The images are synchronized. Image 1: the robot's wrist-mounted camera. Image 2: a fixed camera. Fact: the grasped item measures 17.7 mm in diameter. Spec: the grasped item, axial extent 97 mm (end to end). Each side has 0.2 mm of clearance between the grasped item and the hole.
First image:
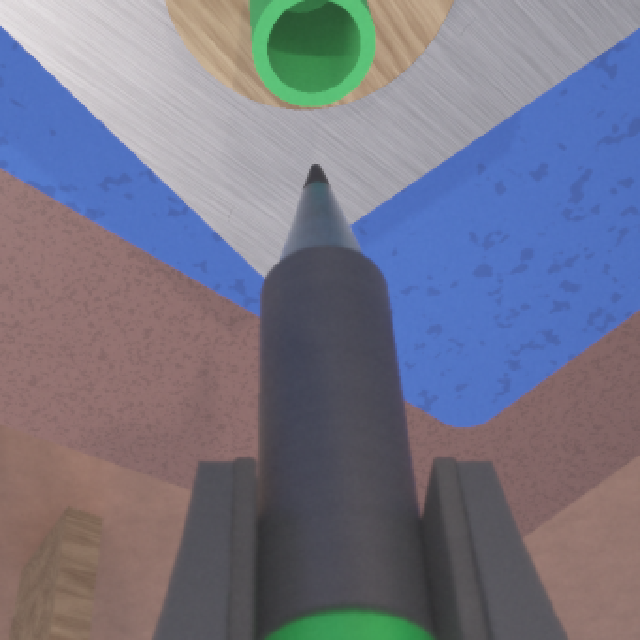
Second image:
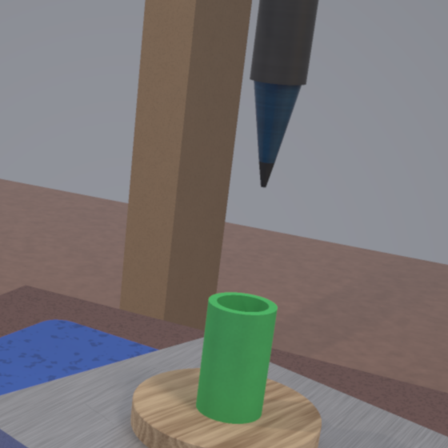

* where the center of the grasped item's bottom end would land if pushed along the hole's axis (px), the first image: [299, 52]
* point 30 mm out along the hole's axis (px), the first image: [327, 126]
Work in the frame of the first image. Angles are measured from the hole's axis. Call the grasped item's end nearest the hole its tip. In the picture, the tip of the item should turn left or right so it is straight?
left
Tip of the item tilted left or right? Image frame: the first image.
Right
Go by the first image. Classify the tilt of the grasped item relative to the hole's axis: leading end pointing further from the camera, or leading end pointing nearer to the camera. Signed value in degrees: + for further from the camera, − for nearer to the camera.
1
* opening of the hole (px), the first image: [314, 47]
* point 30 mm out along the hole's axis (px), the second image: [254, 219]
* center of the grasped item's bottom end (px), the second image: [263, 186]
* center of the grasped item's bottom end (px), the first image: [315, 168]
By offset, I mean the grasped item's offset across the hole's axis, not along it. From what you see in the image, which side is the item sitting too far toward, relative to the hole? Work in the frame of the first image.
The left
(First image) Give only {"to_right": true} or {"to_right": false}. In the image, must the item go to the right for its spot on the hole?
{"to_right": true}
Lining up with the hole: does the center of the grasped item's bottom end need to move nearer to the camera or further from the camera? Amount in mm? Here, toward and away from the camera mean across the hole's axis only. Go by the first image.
0.4 mm nearer
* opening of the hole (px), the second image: [242, 303]
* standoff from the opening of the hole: 41.5 mm
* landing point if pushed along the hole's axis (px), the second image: [247, 306]
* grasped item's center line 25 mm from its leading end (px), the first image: [321, 260]
